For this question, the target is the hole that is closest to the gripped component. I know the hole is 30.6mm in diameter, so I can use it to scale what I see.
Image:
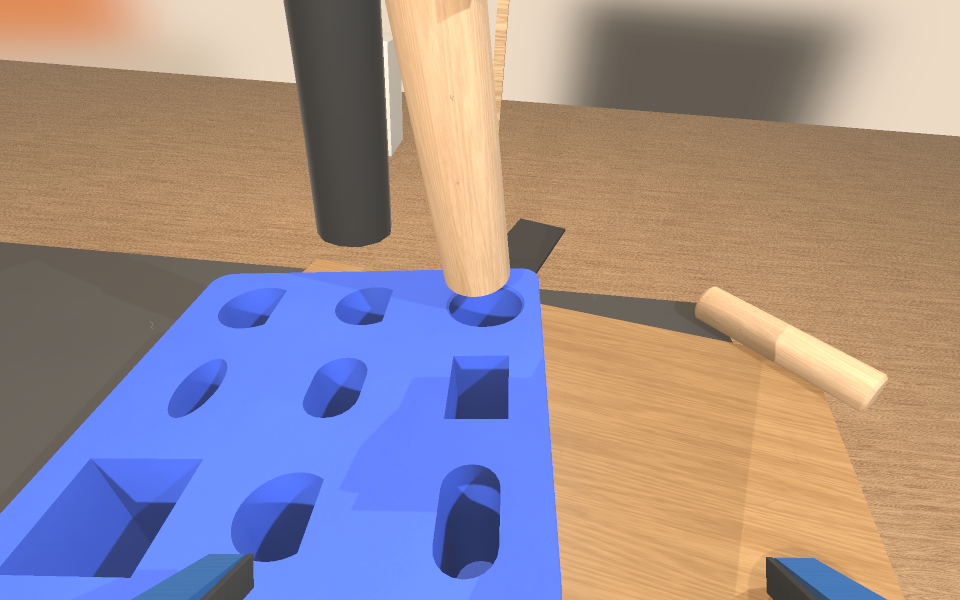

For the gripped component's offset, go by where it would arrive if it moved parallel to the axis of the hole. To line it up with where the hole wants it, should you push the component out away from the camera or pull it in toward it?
Pull in
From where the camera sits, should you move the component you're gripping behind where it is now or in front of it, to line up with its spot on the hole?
In front
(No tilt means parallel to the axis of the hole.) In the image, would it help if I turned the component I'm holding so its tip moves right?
No
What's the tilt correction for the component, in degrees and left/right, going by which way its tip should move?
3° left
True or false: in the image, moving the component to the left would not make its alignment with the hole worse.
False
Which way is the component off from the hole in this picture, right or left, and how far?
Left, 2.4 mm
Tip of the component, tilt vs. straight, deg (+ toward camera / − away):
-13°
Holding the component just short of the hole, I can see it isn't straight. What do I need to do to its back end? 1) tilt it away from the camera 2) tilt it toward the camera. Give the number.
1
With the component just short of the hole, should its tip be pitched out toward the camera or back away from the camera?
Out toward the camera
